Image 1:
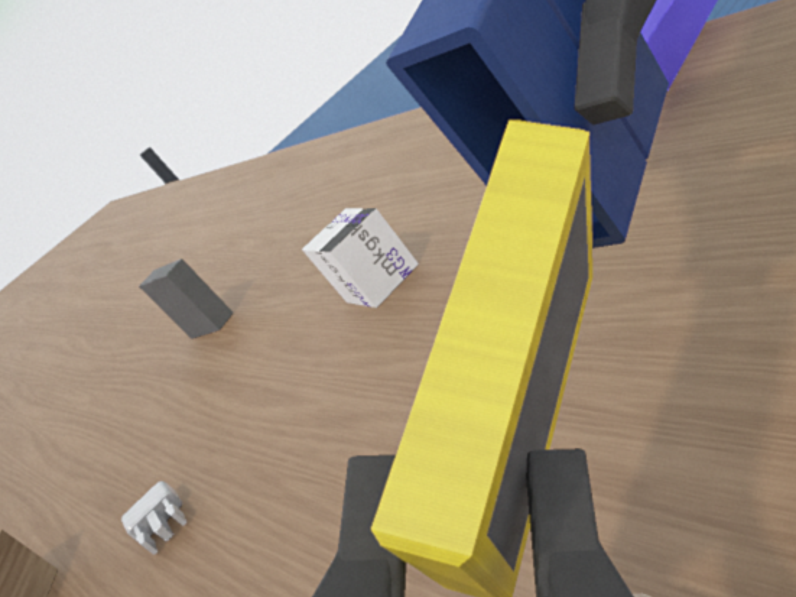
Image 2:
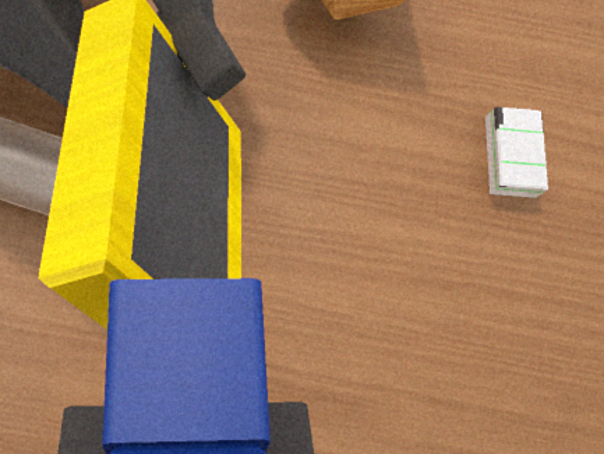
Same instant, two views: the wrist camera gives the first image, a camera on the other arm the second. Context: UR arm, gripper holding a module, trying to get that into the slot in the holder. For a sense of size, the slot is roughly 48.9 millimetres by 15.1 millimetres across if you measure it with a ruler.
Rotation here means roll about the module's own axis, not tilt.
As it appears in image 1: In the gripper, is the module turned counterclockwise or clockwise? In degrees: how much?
counterclockwise, 9 degrees
